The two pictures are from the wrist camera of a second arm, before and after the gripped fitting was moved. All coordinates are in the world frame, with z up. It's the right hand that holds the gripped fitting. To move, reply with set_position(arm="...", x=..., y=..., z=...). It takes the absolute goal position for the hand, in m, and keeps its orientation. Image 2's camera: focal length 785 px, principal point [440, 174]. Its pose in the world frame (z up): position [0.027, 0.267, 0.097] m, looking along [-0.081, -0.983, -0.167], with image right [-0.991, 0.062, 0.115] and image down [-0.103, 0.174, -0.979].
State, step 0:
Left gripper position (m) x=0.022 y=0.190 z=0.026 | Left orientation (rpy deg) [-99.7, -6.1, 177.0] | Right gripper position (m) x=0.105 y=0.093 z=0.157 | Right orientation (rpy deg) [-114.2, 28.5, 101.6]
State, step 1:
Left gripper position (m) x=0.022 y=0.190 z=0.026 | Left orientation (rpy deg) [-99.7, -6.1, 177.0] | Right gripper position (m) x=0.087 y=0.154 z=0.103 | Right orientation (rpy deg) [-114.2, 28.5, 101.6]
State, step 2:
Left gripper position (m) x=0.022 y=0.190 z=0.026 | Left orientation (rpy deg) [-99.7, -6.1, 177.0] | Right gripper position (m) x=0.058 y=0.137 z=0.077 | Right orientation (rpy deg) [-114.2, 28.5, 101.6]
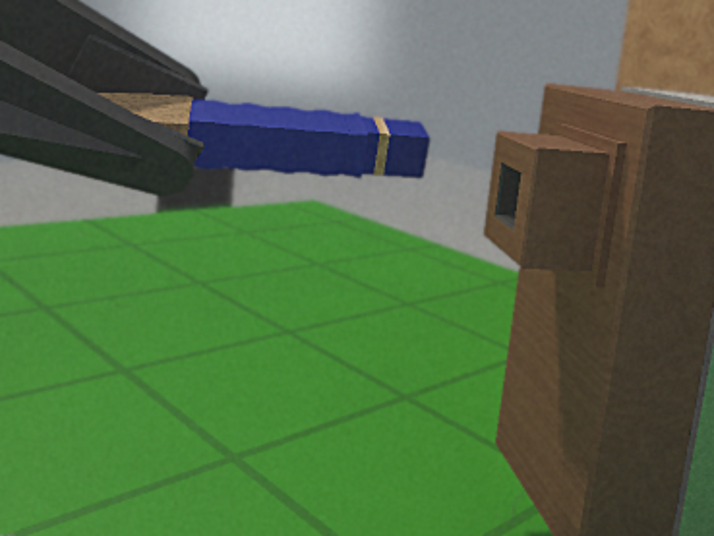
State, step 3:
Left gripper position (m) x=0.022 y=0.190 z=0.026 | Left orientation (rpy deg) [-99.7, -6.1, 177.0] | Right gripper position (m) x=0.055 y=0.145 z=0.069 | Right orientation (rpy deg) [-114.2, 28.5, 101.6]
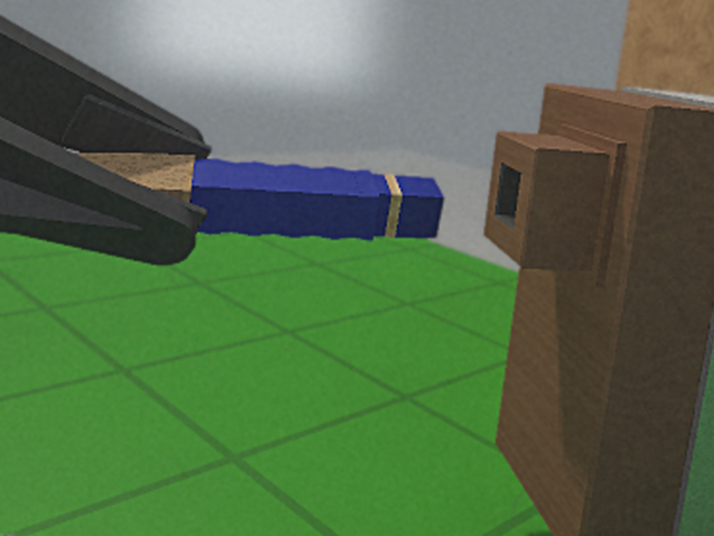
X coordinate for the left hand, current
0.022 m

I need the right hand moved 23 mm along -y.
set_position(arm="right", x=0.055, y=0.122, z=0.069)
